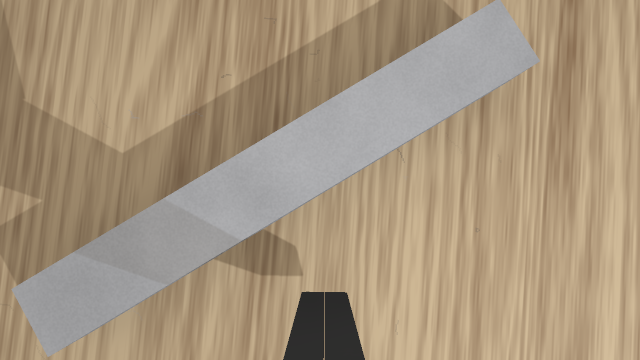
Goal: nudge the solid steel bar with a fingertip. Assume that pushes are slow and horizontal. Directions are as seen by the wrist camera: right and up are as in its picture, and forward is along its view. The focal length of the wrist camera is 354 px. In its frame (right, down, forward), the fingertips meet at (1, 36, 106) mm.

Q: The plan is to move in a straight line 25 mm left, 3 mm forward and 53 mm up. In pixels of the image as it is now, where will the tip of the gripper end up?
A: (241, 127)

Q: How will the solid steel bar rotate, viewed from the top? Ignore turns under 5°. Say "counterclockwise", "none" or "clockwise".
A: clockwise

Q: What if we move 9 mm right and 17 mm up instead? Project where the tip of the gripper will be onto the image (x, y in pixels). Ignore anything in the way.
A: (355, 245)

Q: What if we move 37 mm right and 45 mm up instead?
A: (447, 150)

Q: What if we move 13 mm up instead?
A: (324, 256)
